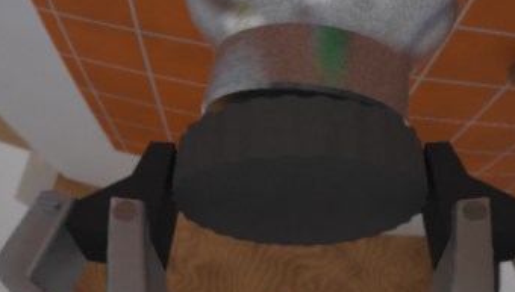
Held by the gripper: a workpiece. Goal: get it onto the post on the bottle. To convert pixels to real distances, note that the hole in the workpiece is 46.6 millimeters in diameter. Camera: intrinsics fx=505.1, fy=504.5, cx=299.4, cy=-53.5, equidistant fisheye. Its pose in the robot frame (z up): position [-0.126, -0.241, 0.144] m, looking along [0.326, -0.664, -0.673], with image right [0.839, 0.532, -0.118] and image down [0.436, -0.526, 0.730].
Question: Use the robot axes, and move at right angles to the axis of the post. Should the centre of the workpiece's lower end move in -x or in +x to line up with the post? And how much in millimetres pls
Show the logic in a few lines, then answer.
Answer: Move right ≈ 0.1 mm, along [0.86, 0.50, 0.00]
Move away from the camera ≈ -0.1 mm, along [0.50, -0.86, 0.00]
x: 0.1 × 0.86 + -0.1 × 0.5 = 0.0 mm
=> 0.0 mm
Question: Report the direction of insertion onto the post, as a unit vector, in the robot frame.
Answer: [0.00, 0.00, -1.00]
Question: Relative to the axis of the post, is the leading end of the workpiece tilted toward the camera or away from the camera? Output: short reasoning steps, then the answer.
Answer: Leading end at (299, 161)
10 mm back along its center line: (299, 204)
If it were straight, that would be at (294, 205)
The difference has a component of 1.6 px toward the camera
At about 1.1 px/mm, that's 1.6 / 1.1 = 1.5 mm
Its tail end leans asin(1.5 / 10) = 9° that way, so its leading end points away from the camera
=> Away
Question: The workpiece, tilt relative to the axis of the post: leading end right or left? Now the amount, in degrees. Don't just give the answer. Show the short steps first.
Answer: Leading end at (299, 161)
10 mm back along its center line: (299, 204)
If it were straight, that would be at (294, 205)
The difference has a component of 5.6 px right
At about 5.01 px/mm, that's 5.6 / 5.01 = 1.1 mm
Its tail end leans asin(1.1 / 10) = 6° that way, so its leading end points left
=> Left, 6 degrees
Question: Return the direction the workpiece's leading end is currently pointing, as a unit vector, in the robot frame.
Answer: [-0.02, -0.18, -0.98]
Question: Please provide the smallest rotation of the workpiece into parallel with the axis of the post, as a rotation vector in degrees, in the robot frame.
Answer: [10, -1, 0]
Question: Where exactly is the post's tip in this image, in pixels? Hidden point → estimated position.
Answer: (303, 133)
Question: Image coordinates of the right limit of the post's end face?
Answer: (402, 143)
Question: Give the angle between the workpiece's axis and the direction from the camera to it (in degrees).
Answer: 64 degrees
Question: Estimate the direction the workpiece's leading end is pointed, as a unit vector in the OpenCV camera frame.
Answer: [0.00, -0.63, 0.77]
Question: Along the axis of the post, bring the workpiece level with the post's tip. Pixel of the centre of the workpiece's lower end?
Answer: (303, 133)
